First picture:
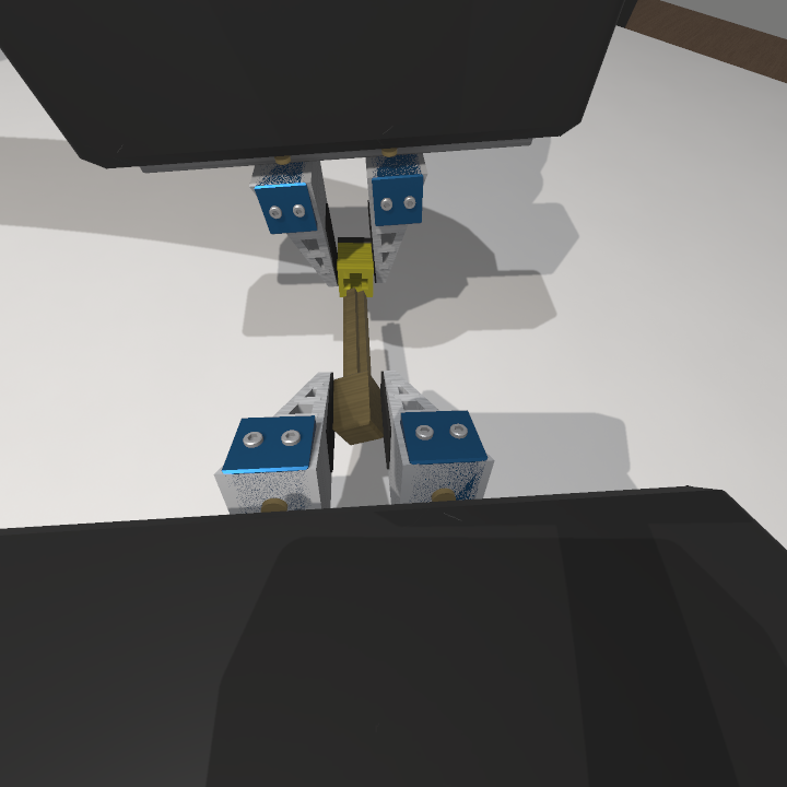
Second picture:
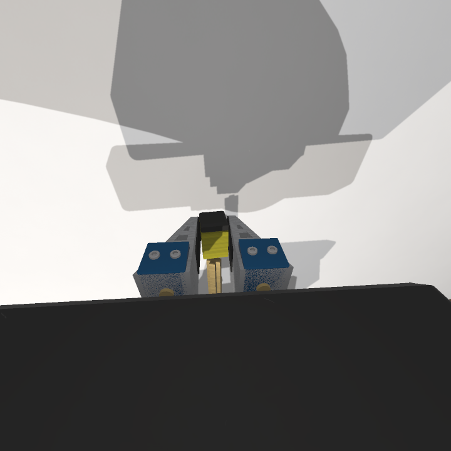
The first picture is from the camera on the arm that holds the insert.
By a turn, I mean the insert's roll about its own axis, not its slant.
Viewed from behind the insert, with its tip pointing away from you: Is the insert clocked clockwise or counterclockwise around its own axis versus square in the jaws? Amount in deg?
Counterclockwise, 23 degrees
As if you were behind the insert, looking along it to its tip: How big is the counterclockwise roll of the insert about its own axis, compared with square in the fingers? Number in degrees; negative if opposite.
23
